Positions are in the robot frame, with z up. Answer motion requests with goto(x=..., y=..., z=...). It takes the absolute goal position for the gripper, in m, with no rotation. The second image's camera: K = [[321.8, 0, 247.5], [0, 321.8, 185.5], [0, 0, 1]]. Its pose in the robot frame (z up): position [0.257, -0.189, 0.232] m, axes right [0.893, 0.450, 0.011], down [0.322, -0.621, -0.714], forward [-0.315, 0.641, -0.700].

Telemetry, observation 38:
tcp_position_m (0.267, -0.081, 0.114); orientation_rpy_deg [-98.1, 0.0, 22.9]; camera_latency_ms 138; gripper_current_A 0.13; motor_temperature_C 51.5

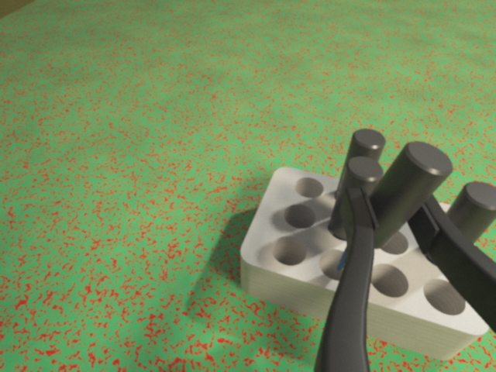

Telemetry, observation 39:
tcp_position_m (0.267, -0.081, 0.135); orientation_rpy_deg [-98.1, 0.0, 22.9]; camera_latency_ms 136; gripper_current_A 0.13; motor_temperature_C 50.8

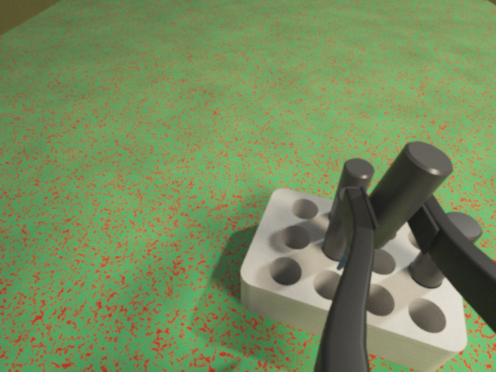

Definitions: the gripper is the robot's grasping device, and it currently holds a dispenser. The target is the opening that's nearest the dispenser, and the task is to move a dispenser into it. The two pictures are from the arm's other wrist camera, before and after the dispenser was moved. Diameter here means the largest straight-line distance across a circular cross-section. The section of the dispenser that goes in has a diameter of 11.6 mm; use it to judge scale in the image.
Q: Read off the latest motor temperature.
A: 50.8 C
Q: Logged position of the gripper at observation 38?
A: (0.267, -0.081, 0.114)
